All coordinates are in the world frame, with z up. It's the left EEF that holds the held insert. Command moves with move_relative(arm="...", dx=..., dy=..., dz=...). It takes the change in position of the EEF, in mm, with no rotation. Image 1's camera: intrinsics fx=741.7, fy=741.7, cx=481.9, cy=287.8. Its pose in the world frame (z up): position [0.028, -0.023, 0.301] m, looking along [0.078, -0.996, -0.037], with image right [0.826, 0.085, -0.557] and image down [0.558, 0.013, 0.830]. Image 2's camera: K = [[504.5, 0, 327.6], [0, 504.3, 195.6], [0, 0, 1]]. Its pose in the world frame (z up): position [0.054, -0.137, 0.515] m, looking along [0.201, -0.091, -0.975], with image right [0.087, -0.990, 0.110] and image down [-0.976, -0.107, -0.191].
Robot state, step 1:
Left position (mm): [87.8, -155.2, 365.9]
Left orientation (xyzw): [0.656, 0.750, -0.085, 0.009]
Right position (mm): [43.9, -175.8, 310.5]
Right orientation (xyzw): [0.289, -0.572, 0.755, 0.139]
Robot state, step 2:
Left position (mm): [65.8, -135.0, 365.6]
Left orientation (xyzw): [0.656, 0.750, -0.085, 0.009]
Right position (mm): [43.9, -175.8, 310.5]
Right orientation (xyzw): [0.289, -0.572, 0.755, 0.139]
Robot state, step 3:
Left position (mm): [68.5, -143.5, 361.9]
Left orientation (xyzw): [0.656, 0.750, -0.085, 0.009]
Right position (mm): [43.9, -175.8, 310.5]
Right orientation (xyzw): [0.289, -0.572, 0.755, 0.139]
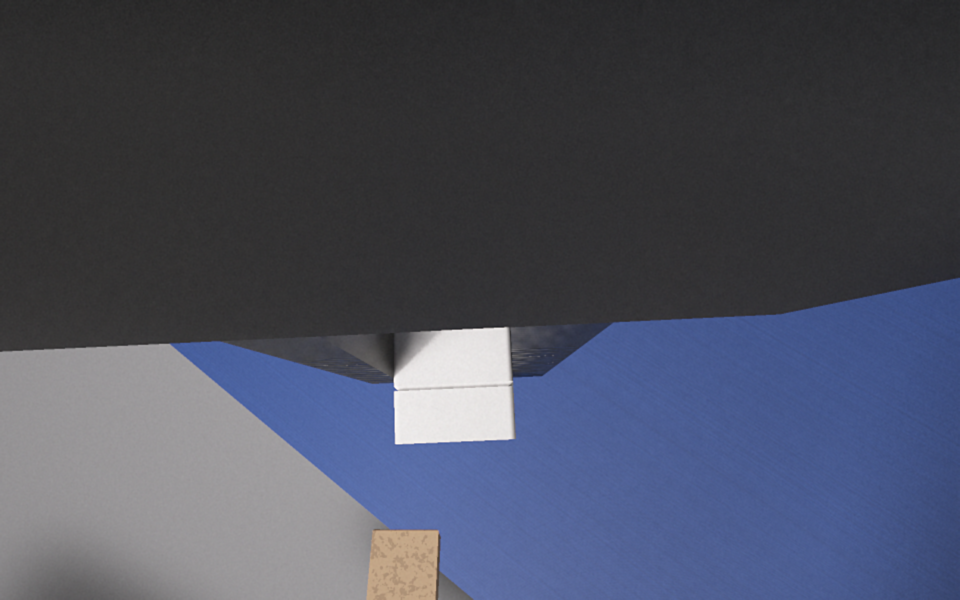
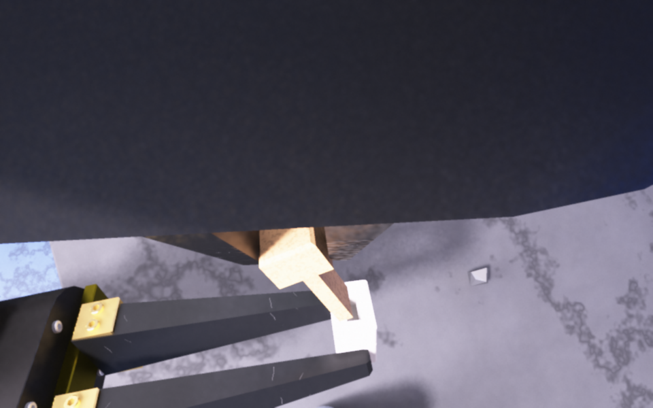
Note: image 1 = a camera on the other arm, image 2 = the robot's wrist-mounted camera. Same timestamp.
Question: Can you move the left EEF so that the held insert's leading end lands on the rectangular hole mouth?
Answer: move_relative(arm="left", dx=-0.6, dy=-5.6, dz=-18.5)
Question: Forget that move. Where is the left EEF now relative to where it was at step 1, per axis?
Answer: [-19.3, 11.7, -4.0]
